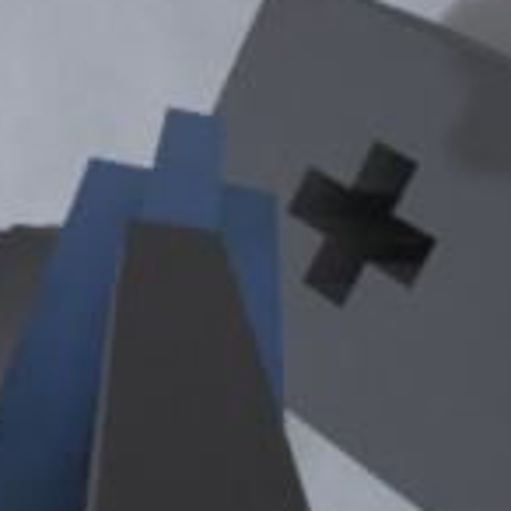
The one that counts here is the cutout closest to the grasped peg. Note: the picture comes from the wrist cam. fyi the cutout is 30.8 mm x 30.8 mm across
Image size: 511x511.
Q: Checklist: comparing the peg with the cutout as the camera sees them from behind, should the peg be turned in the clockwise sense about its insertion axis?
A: Yes
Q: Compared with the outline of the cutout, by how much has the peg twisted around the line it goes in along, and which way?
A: Anticlockwise, 10°.
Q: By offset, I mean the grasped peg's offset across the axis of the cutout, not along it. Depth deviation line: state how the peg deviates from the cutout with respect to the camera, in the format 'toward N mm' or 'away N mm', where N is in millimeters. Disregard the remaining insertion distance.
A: away 2.8 mm
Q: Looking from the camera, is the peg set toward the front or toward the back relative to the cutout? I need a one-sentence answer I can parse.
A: It is set toward the back.
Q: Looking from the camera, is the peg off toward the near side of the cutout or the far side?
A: Far side
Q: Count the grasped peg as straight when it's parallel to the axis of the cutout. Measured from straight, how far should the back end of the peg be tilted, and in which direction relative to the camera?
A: 36°, away from the camera
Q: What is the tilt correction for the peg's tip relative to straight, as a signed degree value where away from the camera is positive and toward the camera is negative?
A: -36°
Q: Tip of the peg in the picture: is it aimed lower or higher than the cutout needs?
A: higher
